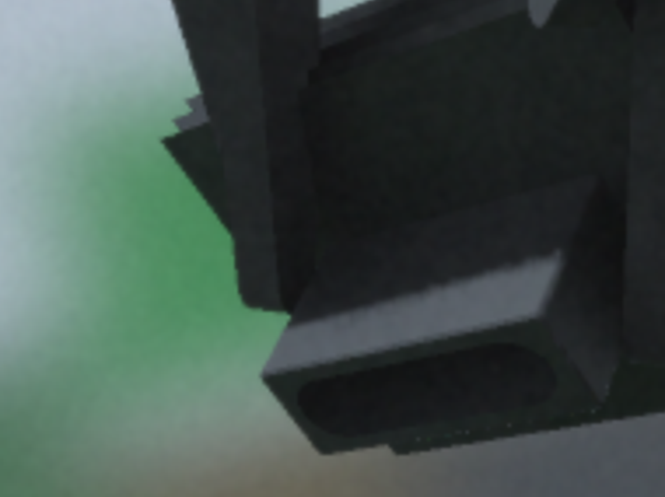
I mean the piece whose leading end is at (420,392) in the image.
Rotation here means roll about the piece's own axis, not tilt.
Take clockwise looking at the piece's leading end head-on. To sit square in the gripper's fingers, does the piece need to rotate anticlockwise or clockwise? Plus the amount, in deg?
Clockwise, 25°
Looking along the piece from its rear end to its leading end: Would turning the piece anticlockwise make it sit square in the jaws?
Yes
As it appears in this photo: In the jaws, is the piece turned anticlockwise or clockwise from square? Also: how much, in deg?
Anticlockwise, 25°
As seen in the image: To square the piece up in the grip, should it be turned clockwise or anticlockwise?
Clockwise
